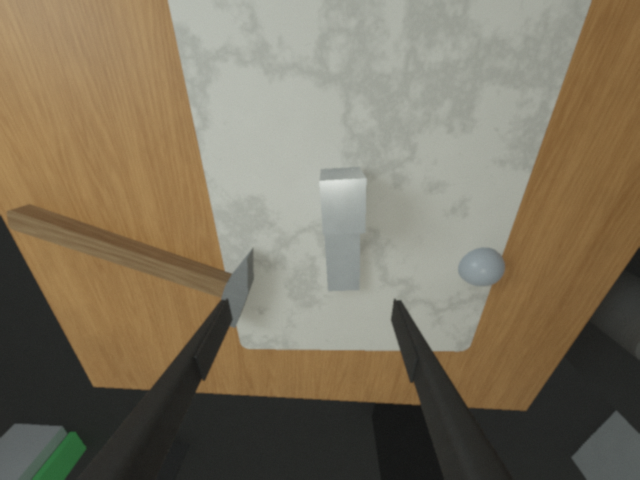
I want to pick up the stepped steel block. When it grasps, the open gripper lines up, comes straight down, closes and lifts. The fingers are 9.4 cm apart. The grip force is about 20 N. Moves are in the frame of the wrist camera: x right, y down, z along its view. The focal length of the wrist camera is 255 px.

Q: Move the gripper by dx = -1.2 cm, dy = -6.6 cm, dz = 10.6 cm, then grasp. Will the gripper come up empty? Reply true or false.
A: true

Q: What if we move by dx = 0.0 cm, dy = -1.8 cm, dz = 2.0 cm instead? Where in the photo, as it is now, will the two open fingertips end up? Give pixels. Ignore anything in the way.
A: (241, 273) and (383, 273)

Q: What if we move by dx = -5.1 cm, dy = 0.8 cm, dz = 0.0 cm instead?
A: (144, 322) and (303, 323)
